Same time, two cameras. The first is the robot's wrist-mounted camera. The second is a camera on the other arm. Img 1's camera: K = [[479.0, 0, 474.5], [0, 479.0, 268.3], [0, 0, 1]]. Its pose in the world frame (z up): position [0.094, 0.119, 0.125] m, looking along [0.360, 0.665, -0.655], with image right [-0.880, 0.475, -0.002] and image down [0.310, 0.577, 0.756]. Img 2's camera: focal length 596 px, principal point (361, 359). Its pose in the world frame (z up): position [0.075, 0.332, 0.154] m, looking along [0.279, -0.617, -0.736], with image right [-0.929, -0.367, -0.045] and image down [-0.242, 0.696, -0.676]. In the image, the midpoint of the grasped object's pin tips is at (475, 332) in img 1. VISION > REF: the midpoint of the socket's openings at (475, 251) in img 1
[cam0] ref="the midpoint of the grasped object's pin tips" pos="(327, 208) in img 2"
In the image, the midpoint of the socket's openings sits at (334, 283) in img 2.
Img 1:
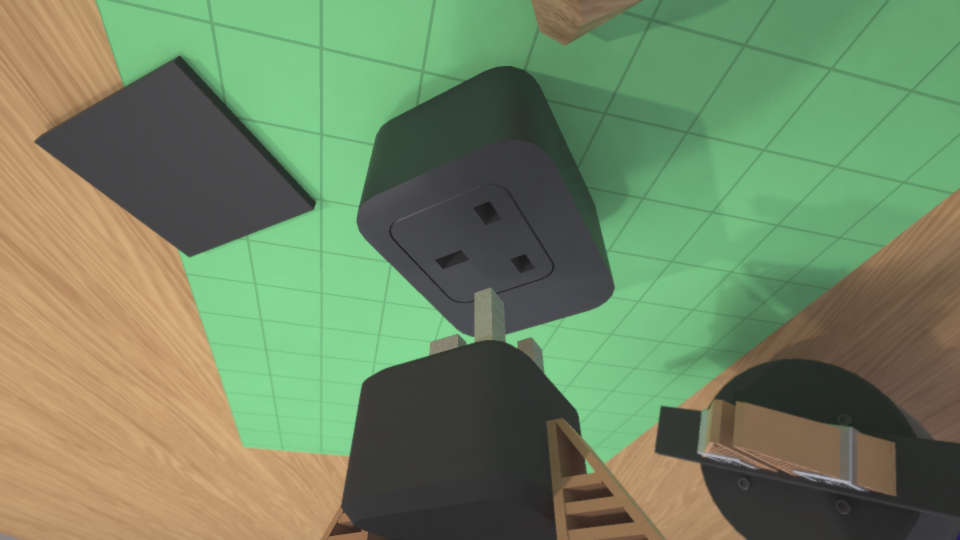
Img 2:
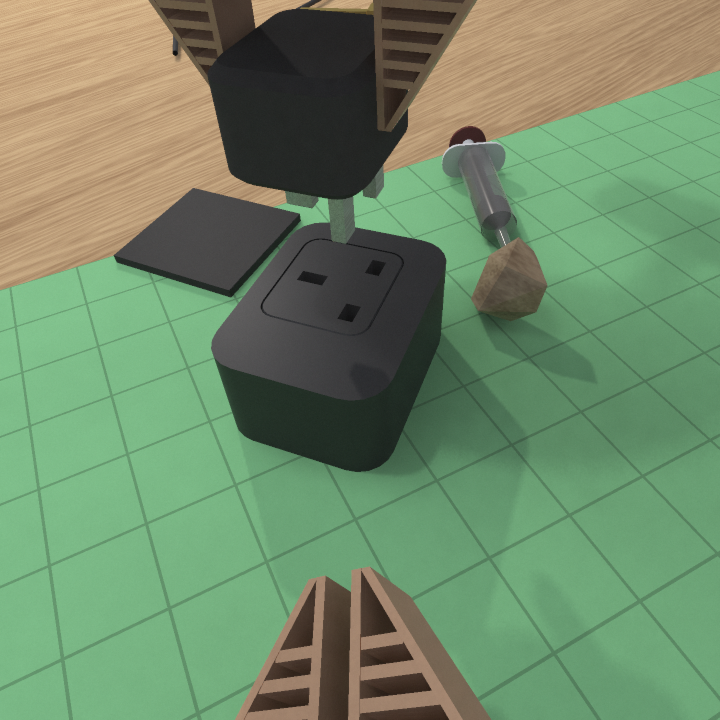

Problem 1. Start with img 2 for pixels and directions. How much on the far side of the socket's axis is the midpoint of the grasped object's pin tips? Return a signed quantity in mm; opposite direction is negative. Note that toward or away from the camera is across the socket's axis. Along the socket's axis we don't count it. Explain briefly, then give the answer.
Img 2: tip at (327, 208), socket at (334, 283)
Img 1: tip at (475, 332), socket at (475, 251)
Let g be the gap along the axis, d the offset away from img 2's camera, and s the offset to the right in img 2
s ≈ 0.2 mm
In img 2 it looks 20.7 mm out along the axis: 0.77 g + 0.64 d = 20.7
In img 1 it looks 19.5 mm out along the axis: 0.73 g - 0.39 d - 0.56 s = 19.5
Solving: g = 26.9 mm, d = 0.0 mm
Answer: 0.0
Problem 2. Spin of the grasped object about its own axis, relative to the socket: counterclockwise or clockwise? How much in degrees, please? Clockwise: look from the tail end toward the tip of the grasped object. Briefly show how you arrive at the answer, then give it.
Across its tip, its midline runs from (290, 201) to (366, 215)
Matched to the socket, that would run from (290, 201) to (366, 215)
So it's rolled about 0°
Answer: 0°
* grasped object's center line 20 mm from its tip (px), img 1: (474, 411)
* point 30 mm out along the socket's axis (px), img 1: (475, 344)
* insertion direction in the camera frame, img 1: [0.00, -0.76, 0.65]
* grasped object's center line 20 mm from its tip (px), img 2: (320, 139)
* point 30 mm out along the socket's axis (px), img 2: (325, 198)
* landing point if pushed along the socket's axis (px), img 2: (334, 282)
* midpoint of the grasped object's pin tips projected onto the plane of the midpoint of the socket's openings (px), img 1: (475, 250)
